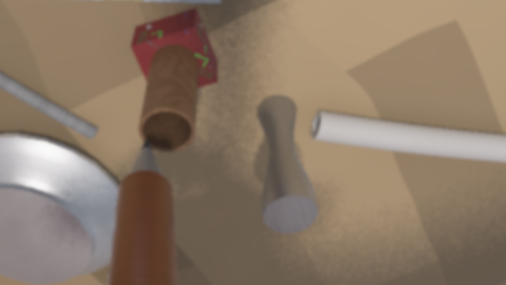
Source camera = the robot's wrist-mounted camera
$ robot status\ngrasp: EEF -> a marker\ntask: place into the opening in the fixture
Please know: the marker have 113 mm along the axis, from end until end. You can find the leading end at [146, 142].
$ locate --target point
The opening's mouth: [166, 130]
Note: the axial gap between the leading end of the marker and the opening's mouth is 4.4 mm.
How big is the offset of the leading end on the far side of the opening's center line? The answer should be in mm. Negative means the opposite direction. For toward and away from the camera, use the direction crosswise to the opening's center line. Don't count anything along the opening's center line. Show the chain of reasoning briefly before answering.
Leading end at [146, 142], opening at [166, 130]
Gap along the axis ≈ 4.4 mm
Pushed straight in, it lands at [148, 134]
Its miss has a component of 6.4 px to the far side
Scale that way ≈ 2.31 px/mm
Offset = 6.4 / 2.31 = 2.8 mm
So: 2.8
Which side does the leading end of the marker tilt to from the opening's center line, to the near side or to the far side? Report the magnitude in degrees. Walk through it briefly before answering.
If it were straight, the marker would be seen about 38° from end-on
It's seen about 26° from end-on
Its back end leans 38 - 26 = 12° to the near side, so its leading end points to the far side
So: far side, 12 degrees
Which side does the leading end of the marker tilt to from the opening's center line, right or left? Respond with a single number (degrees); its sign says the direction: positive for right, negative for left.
-3
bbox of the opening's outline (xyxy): [142, 111, 191, 149]
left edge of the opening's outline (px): [142, 127]
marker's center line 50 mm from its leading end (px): [144, 222]
